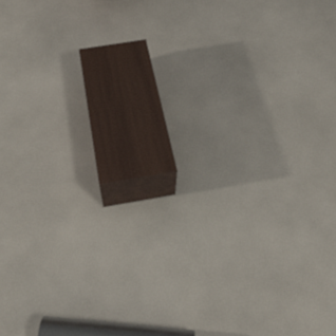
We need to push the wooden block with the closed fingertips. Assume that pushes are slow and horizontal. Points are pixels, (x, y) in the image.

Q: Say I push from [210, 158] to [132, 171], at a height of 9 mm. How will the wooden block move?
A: It slides, and turns clockwise by about 25° (seen from above).
